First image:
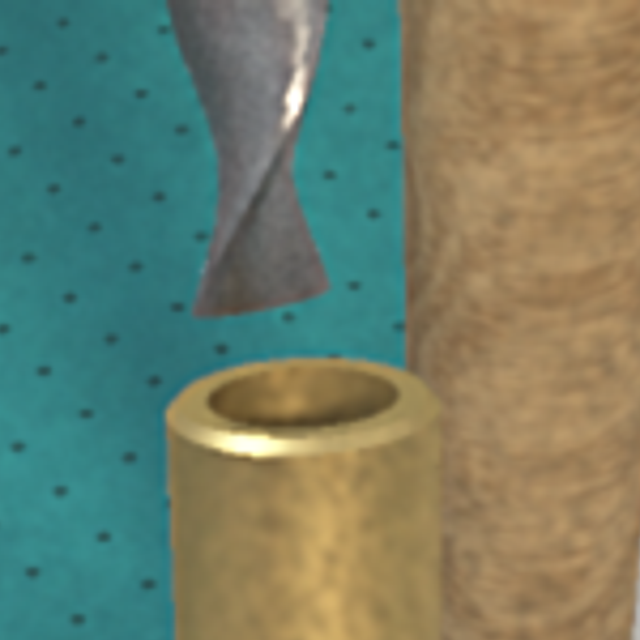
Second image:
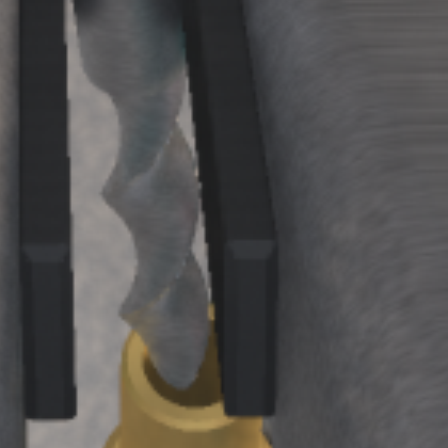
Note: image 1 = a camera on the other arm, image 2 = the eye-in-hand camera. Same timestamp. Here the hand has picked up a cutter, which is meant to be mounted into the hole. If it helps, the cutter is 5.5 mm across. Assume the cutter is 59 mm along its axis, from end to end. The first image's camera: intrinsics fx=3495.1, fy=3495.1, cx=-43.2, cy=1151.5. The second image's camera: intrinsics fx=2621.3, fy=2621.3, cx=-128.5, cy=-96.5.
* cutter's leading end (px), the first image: (261, 301)
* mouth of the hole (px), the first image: (303, 397)
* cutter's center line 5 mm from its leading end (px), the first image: (253, 147)
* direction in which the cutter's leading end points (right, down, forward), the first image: [0.09, 0.89, 0.44]
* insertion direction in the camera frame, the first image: [0.07, 0.86, 0.50]
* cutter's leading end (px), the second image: (169, 352)
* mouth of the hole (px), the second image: (193, 361)
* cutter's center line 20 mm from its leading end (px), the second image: (149, 182)
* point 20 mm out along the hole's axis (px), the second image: (201, 193)
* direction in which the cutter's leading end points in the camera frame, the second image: [0.14, 0.60, 0.78]
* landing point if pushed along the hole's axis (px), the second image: (168, 374)
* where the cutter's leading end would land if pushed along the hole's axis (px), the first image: (263, 386)
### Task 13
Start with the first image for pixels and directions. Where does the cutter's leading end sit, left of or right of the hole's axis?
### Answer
left
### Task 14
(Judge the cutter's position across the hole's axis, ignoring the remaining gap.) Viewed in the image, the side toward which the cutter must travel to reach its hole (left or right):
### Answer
Right
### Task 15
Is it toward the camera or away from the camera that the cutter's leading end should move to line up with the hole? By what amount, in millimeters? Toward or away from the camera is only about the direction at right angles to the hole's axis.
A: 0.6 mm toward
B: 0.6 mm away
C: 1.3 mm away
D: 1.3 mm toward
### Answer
D
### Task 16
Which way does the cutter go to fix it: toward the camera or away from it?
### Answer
Toward the camera, 1.3 mm.
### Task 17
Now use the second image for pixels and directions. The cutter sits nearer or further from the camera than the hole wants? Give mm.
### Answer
Nearer, 1.0 mm.
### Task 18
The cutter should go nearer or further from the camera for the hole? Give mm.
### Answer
Further, 1.0 mm.
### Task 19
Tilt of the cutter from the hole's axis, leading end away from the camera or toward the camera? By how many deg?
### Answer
0.7° away
